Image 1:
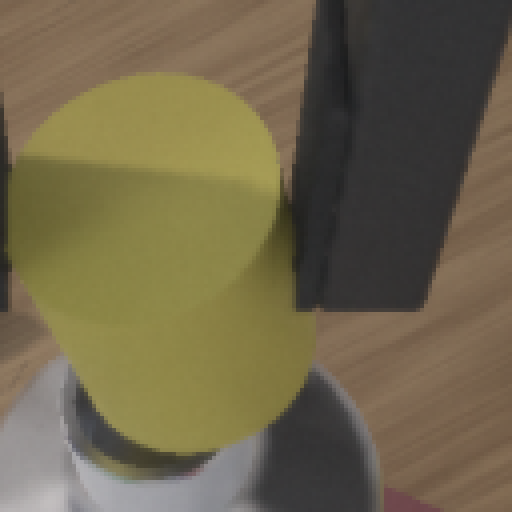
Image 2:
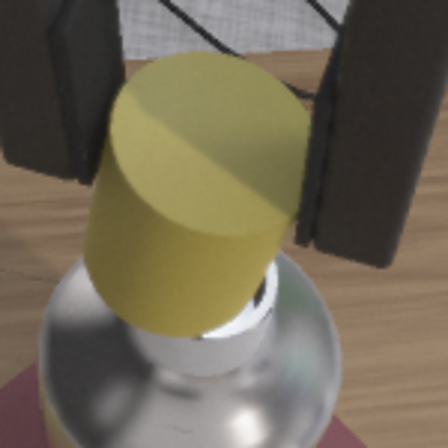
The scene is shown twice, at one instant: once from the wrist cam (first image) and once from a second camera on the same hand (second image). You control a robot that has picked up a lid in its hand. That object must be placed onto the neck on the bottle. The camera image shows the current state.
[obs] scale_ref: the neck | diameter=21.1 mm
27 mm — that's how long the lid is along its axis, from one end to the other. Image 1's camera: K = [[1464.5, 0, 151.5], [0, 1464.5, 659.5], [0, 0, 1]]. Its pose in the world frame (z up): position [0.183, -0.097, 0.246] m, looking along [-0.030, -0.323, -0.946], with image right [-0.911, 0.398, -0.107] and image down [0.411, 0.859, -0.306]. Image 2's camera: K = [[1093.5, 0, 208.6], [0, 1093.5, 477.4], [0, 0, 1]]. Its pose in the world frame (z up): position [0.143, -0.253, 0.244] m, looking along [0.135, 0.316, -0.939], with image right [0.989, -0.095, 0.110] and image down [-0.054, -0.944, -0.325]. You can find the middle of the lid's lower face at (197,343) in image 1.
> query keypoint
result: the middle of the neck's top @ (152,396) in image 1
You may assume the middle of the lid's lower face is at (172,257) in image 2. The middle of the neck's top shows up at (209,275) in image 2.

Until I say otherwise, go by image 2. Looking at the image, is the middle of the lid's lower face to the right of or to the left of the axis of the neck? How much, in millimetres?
Left, 6 mm
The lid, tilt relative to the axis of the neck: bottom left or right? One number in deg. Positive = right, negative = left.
-7
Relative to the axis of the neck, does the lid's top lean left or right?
Right
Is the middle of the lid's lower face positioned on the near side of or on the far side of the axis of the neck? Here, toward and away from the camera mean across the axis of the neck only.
Near side
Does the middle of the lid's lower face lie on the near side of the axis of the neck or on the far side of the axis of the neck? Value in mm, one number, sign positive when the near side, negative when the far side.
+2
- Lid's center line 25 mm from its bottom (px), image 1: (144,211)
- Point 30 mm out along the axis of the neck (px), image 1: (117,237)
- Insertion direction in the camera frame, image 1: [0.11, 0.31, 0.95]
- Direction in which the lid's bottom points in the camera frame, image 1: [0.22, 0.27, 0.94]
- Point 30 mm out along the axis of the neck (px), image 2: (236,151)
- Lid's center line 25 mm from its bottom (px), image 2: (212,153)
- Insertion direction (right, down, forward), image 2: [-0.11, 0.33, 0.94]
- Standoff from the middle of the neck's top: 6 mm
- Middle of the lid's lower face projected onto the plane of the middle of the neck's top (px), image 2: (168,278)
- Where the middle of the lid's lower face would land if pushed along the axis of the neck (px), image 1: (201,371)
